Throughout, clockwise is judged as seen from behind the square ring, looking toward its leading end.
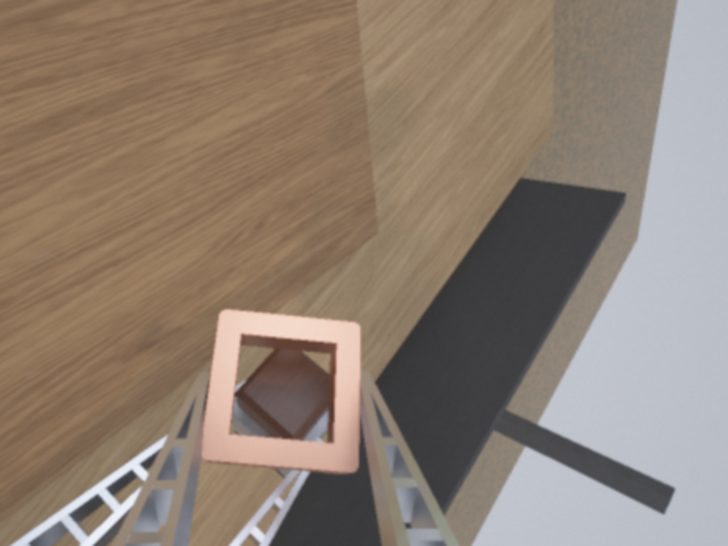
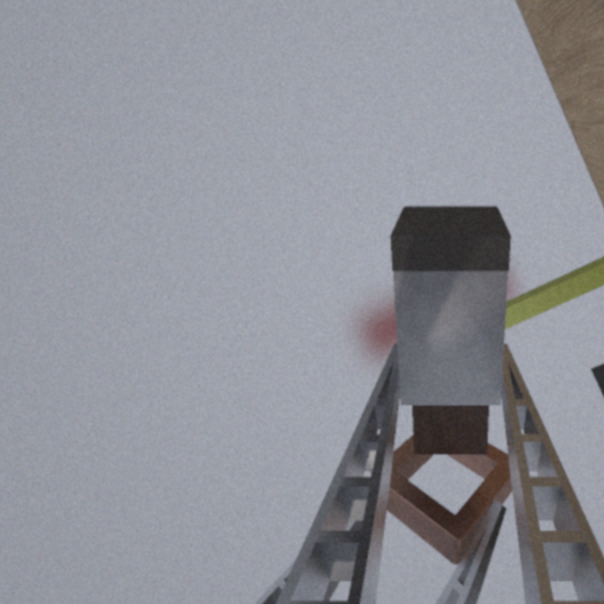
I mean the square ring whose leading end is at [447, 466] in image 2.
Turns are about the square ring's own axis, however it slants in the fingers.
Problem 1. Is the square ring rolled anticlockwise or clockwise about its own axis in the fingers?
Clockwise
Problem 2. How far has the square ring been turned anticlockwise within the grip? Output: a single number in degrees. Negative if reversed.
-5
